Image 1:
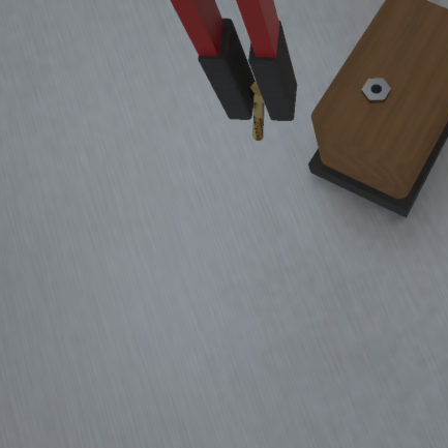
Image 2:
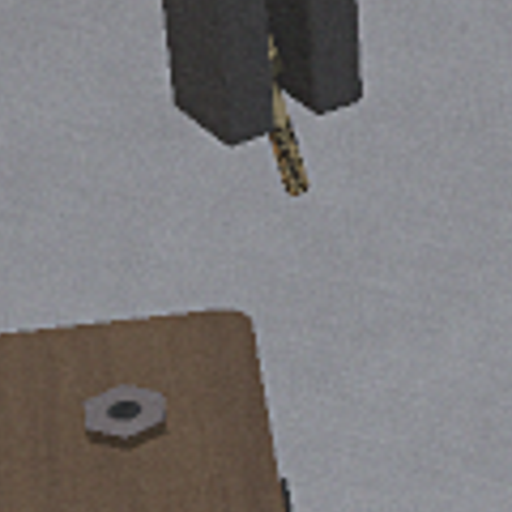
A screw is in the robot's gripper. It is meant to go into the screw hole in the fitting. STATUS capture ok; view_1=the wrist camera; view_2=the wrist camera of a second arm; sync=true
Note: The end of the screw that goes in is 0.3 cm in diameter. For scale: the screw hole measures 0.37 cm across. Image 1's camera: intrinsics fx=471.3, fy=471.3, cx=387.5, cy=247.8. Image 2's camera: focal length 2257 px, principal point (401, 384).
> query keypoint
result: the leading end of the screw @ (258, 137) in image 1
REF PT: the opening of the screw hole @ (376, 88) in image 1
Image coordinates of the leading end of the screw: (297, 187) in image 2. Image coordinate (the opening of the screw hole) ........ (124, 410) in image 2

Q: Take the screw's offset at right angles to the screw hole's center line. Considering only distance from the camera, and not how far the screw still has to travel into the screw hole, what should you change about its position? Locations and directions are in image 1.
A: Move it farther from the camera

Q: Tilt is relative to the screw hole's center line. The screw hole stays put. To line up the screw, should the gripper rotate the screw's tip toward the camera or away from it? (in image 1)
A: Rotate the tip 2° away from the camera.

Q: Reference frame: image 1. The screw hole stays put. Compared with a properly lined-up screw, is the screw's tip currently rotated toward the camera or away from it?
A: The tip is rotated 2° toward the camera.

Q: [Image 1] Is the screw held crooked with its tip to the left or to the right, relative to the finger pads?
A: Left

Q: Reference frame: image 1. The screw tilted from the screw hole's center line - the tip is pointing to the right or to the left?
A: Left

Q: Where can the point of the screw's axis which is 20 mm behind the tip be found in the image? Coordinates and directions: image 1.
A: (259, 91)

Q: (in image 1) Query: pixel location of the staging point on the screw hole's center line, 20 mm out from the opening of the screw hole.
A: (375, 44)

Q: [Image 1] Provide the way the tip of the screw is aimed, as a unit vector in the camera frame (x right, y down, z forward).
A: [-0.26, 0.39, 0.88]

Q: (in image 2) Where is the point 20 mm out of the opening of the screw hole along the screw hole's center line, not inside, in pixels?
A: (102, 246)

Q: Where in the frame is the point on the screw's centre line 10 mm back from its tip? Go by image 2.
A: (278, 124)

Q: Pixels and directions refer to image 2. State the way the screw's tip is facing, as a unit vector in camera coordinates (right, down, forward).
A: [0.18, 0.65, 0.73]

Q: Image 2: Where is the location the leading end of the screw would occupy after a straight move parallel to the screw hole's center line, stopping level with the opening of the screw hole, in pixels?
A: (299, 218)

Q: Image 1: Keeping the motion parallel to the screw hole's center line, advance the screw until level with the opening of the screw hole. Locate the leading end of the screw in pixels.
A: (261, 144)

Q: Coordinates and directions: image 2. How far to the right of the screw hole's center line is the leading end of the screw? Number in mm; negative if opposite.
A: 21.3

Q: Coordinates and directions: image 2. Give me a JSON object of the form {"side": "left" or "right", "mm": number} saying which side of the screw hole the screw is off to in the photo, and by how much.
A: {"side": "right", "mm": 21.3}
